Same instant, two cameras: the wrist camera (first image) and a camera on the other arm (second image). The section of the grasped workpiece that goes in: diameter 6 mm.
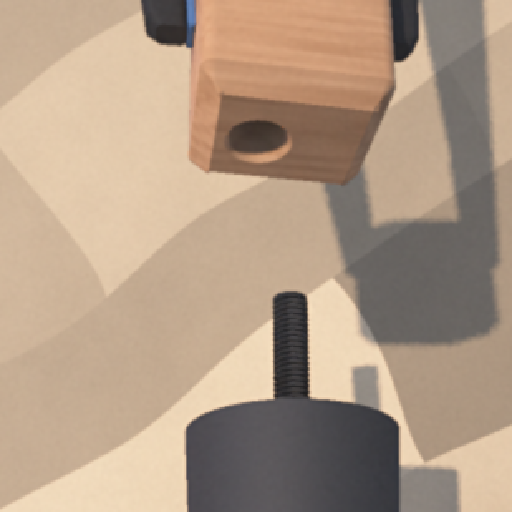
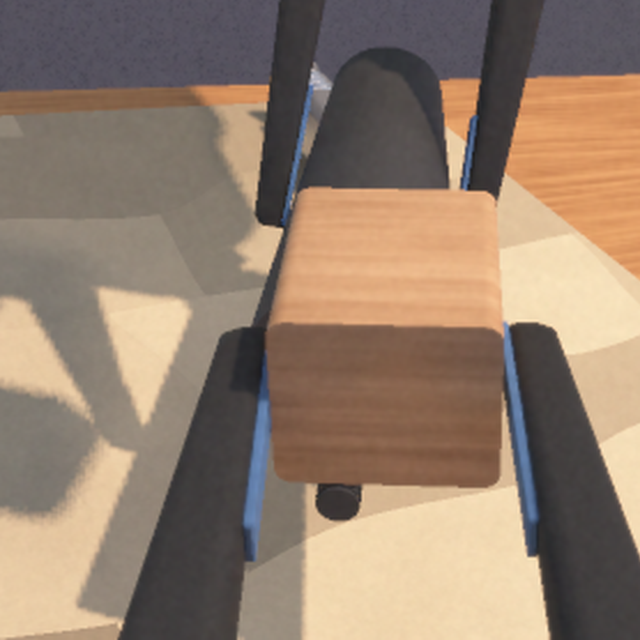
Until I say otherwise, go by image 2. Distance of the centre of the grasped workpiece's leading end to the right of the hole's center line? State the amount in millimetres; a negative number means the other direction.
-8.3
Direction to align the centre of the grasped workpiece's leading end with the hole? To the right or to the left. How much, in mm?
8.3 mm right
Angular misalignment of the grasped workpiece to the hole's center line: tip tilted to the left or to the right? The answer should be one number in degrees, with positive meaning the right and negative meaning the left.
-0.3
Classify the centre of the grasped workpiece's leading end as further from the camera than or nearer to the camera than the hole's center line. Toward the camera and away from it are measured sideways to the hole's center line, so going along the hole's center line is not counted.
Further
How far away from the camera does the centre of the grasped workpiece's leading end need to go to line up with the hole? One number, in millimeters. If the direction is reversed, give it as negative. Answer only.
-40.0
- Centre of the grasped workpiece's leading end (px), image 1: [290, 298]
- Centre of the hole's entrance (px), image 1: [258, 142]
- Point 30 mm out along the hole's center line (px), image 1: [260, 379]
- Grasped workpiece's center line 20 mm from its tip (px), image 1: [292, 413]
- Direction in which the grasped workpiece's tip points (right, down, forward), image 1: [-0.01, -0.95, 0.31]
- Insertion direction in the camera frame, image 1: [-0.02, -0.95, 0.30]
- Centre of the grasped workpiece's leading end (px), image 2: [337, 505]
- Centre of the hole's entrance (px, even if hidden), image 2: [426, 253]
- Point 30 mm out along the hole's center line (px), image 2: [431, 123]
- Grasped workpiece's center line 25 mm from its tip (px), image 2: [353, 371]
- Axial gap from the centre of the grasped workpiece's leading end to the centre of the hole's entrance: 0.2 mm
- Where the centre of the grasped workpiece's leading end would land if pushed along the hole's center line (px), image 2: [337, 506]
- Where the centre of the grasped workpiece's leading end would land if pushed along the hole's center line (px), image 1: [290, 297]
